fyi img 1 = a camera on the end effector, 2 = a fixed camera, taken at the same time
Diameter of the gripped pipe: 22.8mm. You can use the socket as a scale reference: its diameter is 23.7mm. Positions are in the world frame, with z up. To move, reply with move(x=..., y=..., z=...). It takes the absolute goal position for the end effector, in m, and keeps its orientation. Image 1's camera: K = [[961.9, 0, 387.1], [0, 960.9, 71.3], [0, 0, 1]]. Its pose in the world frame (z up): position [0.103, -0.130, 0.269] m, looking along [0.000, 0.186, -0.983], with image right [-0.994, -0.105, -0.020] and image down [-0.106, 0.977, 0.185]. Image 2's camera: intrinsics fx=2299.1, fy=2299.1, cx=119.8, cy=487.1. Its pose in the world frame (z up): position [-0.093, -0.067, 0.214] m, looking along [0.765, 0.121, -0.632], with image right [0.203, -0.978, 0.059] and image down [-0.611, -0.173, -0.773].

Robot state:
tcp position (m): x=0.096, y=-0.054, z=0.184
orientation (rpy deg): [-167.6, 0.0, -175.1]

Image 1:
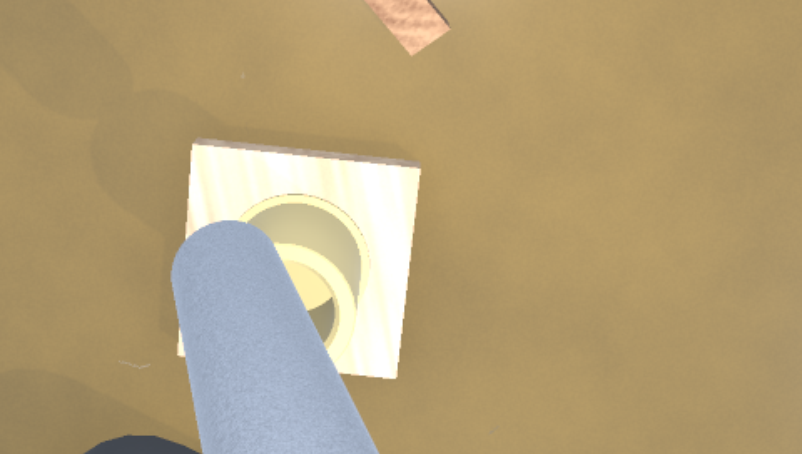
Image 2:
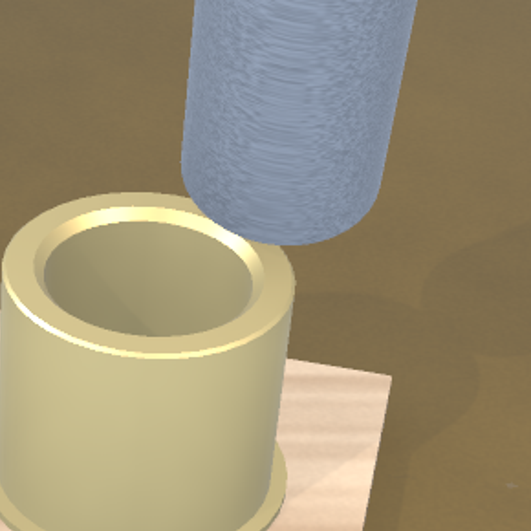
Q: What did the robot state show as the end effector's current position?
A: x=0.096, y=-0.054, z=0.184
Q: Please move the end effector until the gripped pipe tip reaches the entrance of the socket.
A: move(x=0.084, y=-0.042, z=0.175)
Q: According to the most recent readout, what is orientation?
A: [-167.6, 0.0, -175.1]
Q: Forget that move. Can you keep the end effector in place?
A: move(x=0.096, y=-0.054, z=0.184)
